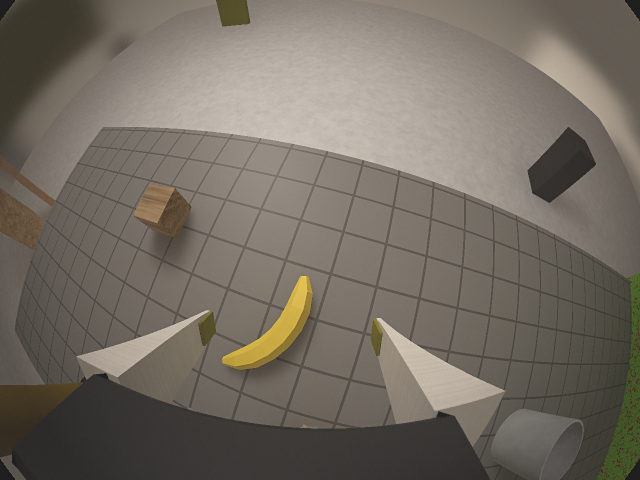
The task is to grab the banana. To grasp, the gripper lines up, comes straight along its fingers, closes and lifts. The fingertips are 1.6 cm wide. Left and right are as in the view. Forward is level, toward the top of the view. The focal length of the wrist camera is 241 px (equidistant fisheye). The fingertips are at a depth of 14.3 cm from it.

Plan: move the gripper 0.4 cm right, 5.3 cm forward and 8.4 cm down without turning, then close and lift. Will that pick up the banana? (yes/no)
no

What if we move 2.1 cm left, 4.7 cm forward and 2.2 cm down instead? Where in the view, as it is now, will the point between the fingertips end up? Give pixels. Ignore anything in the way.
[267, 265]

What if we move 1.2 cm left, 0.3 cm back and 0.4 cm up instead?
[270, 332]

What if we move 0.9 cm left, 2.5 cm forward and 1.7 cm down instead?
[281, 292]

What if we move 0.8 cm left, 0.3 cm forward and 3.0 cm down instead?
[285, 324]
